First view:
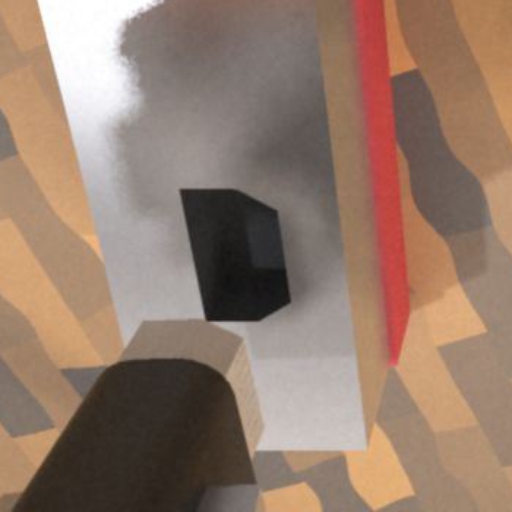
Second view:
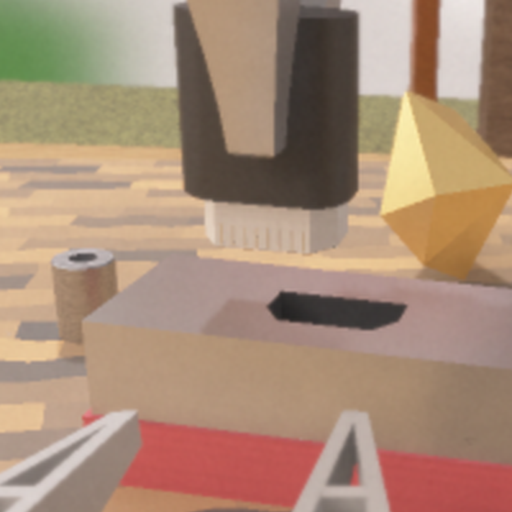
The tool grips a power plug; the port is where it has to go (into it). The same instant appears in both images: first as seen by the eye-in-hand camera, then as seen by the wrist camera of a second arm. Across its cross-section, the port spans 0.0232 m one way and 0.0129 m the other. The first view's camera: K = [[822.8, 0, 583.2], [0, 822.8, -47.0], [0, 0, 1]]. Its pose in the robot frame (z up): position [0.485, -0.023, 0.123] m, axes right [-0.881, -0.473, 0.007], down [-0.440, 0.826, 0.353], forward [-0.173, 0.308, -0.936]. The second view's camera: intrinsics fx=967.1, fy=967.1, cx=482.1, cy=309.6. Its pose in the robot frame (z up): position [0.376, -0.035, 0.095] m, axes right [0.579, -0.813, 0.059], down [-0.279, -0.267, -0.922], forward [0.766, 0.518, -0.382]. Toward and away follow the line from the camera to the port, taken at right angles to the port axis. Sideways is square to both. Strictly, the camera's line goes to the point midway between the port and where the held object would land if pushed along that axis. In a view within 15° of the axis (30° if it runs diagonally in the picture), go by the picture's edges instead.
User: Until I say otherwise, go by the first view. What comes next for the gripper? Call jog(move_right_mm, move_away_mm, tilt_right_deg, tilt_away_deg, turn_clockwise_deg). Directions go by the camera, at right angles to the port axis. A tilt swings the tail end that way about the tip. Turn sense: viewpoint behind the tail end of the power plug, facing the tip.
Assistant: jog(-4.3, -10.0, 0, 0, 2)
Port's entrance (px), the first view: (238, 257)
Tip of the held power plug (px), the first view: (209, 383)
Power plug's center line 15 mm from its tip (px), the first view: (154, 493)
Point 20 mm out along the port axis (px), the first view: (173, 375)
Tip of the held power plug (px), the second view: (273, 239)
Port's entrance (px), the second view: (334, 311)
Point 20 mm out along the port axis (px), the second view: (334, 198)
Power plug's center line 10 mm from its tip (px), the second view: (272, 181)
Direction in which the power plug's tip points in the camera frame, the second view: [-0.06, 0.92, 0.38]
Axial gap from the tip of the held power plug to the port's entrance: 11.5 mm
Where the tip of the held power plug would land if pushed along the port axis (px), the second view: (275, 302)
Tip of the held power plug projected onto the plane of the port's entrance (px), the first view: (242, 317)
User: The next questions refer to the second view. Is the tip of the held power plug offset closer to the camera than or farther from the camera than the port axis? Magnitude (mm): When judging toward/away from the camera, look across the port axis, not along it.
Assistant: Farther, 4.3 mm
